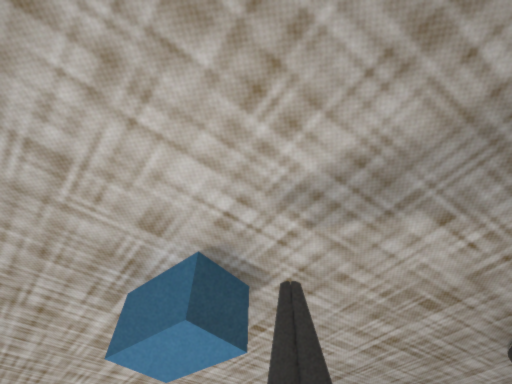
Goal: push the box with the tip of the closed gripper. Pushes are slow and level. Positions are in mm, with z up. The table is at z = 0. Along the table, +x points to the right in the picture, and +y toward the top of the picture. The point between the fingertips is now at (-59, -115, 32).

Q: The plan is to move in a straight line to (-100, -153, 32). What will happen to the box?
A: It slides along with almost no turn.
